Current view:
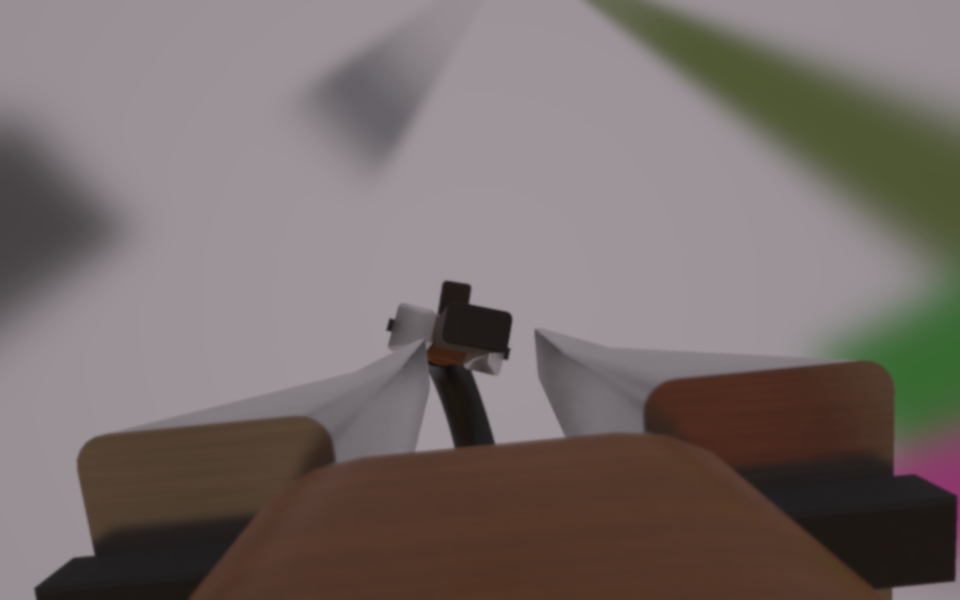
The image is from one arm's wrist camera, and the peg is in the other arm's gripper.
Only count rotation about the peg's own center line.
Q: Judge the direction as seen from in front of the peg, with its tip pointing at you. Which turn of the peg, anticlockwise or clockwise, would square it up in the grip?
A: Clockwise

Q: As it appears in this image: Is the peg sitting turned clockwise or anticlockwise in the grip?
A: Anticlockwise
